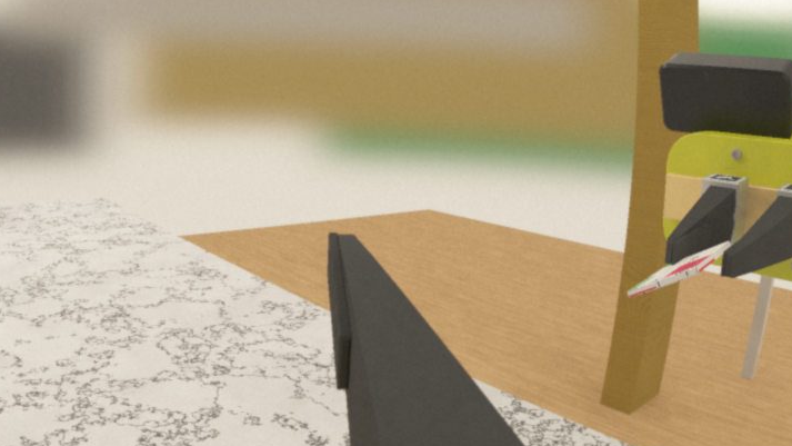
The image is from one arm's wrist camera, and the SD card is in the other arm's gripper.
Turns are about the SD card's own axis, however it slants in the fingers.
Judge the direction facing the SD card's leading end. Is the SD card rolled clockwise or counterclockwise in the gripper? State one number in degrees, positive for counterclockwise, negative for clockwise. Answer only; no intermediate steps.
30

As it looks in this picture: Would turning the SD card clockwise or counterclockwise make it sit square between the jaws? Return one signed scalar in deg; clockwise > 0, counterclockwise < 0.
30

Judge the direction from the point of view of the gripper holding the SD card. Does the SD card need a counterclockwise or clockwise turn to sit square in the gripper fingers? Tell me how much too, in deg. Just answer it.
Counterclockwise, 30 deg
